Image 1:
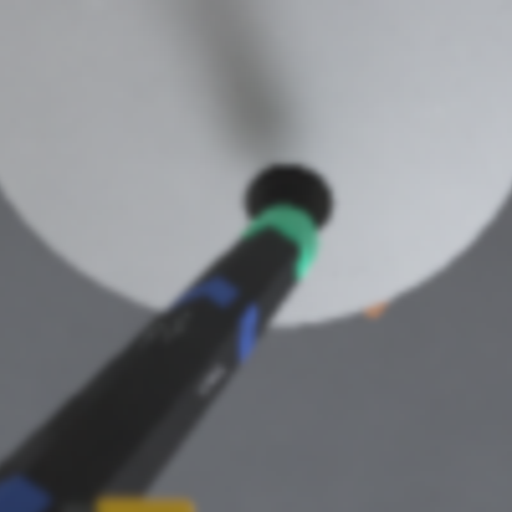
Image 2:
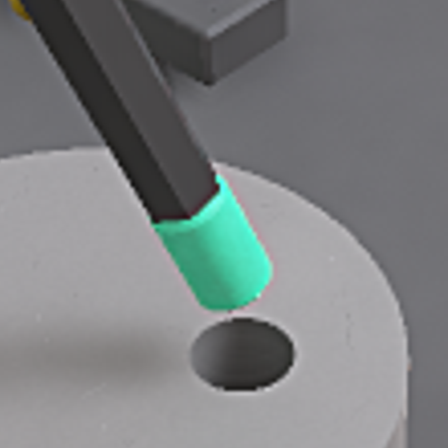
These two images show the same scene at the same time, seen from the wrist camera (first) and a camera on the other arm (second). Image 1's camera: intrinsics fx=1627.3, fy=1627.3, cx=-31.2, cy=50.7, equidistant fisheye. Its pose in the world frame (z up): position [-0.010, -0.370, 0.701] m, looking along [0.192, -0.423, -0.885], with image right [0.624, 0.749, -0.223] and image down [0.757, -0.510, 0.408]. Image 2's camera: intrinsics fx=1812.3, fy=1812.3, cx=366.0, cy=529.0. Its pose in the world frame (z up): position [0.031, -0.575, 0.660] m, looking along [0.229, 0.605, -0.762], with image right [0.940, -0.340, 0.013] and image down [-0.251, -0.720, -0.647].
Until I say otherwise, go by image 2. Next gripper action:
Tilt the grasped pencil's rear end 21 deg right, pivoting on its leading end. Then slide it straight in.
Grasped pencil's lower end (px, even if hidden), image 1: x=284, y=241
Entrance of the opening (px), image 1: x=288, y=203
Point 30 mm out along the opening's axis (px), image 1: x=274, y=335
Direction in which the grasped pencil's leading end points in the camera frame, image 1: [0.33, -0.06, 0.94]
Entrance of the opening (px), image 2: x=242, y=354
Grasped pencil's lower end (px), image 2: x=237, y=287
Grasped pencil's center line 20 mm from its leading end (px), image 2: x=155, y=145
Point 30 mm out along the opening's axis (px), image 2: x=230, y=132
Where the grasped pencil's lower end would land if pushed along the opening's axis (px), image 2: x=241, y=353
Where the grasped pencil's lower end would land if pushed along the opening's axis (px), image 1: x=289, y=202
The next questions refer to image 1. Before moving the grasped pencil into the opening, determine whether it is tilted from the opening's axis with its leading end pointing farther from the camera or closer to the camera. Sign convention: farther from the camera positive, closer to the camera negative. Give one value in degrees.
20
